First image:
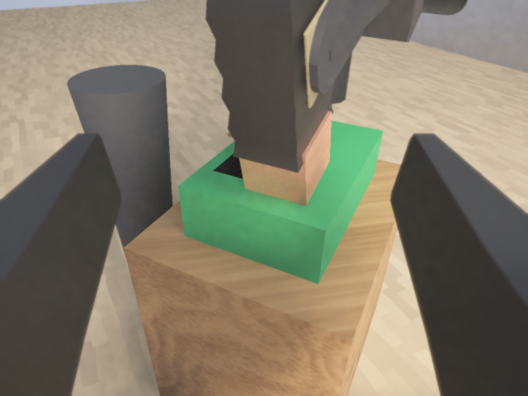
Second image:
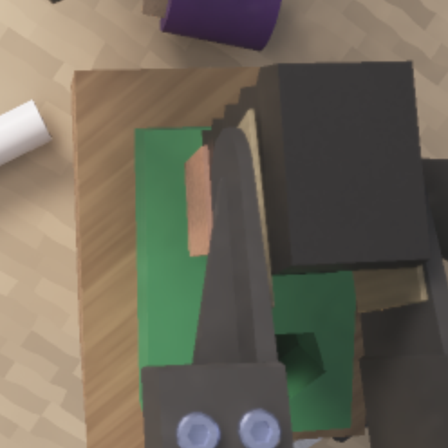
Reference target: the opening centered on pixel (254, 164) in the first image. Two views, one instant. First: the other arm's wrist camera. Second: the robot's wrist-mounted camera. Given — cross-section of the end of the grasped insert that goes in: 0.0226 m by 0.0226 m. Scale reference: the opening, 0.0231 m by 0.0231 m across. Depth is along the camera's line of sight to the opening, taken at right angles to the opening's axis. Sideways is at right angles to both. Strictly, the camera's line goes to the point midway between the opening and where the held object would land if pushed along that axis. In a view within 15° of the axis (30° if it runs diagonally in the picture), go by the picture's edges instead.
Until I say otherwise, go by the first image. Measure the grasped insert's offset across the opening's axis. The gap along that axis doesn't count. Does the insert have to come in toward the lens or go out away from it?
out
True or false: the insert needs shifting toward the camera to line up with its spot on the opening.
False
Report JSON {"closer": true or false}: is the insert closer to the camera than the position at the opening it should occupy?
{"closer": true}
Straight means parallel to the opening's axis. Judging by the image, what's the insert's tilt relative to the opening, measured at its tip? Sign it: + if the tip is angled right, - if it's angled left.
5.9°
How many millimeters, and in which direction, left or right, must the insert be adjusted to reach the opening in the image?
13 mm, left
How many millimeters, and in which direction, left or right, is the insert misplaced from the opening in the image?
13 mm, right
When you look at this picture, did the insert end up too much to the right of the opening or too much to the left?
right
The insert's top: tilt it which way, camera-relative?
Away from the camera.
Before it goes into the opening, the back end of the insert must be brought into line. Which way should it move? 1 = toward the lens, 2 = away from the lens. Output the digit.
2
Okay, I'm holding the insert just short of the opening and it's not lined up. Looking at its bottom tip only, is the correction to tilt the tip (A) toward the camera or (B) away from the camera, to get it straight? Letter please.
A
